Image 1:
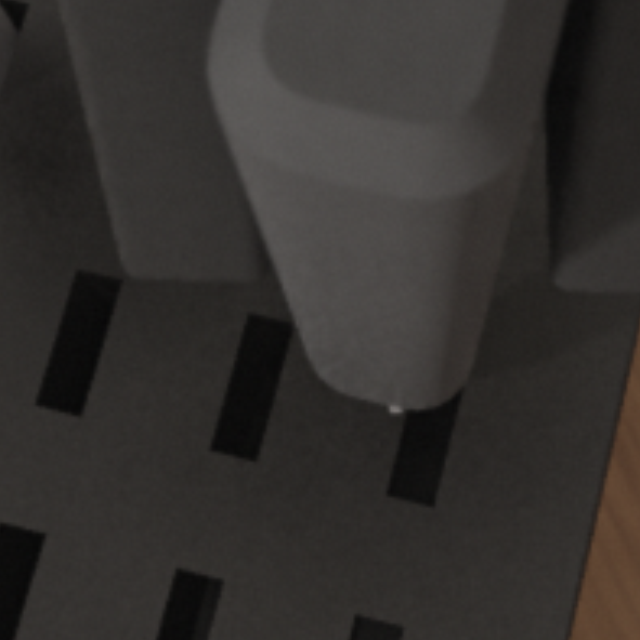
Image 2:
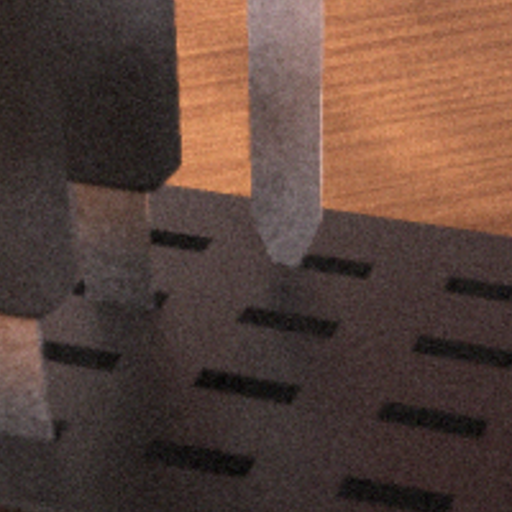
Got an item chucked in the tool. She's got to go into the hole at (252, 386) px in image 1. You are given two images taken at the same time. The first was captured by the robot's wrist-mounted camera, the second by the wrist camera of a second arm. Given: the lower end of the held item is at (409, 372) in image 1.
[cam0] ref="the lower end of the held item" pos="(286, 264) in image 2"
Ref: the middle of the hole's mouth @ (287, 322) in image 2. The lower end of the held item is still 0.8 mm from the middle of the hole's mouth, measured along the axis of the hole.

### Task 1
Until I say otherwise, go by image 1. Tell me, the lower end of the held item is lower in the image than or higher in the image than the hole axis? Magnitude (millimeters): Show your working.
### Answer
Tip at (409, 372), hole at (252, 386)
Gap along the axis ≈ 0.8 mm
Pushed straight in, it lands at (409, 373)
Its miss has a component of 13.4 px toward the top of the picture
Scale that way ≈ 9.96 px/mm
Offset = 13.4 / 9.96 = 1.3 mm
Answer: 1.3 mm higher
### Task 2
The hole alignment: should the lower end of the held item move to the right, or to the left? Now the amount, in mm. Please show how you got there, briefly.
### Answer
Tip at (409, 372), hole at (252, 386)
Gap along the axis ≈ 0.8 mm
Pushed straight in, it lands at (409, 373)
Its miss has a component of 156.5 px to the right
Scale that way ≈ 10.04 px/mm
Offset = 156.5 / 10.04 = 15.6 mm
Answer: 15.6 mm left
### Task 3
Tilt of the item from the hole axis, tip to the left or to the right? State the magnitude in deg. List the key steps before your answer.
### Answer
Tip at (409, 372)
50 mm back along its center line: (410, 260)
If it were straight, that would be at (412, 261)
The difference has a component of 2.0 px to the left
At about 14.6 px/mm, that's 2.0 / 14.6 = 0.1 mm
Its upper end leans asin(0.1 / 50) = 0° that way
Answer: 0 degrees
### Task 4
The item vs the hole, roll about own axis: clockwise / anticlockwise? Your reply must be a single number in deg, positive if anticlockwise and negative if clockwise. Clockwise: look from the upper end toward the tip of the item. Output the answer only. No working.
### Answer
0
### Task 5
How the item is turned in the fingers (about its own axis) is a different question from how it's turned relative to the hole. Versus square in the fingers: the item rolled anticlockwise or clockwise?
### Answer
Clockwise
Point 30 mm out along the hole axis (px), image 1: (218, 333)
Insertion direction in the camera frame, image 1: [-0.01, 0.22, 0.98]
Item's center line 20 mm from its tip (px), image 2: (285, 138)
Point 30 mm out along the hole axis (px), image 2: (287, 123)
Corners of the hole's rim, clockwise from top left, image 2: (246, 305), (340, 321), (330, 338), (234, 322)
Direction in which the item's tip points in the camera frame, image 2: [0.00, 0.75, 0.66]
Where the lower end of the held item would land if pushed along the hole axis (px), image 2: (286, 268)
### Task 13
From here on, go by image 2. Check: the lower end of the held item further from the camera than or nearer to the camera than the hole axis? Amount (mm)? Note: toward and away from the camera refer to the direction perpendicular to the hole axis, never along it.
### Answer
15.6 mm further
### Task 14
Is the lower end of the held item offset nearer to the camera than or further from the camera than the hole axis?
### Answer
Further
